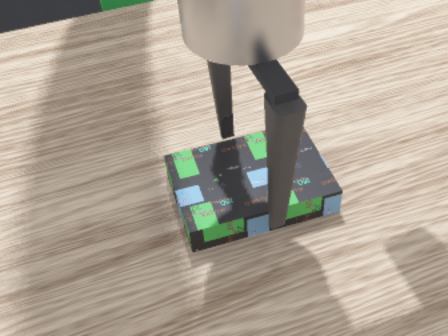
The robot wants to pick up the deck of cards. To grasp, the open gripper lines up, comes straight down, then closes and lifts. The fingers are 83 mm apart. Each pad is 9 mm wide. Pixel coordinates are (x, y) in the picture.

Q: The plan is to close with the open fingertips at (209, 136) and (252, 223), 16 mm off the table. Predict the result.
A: It's held firmly, and lifts cleanly.
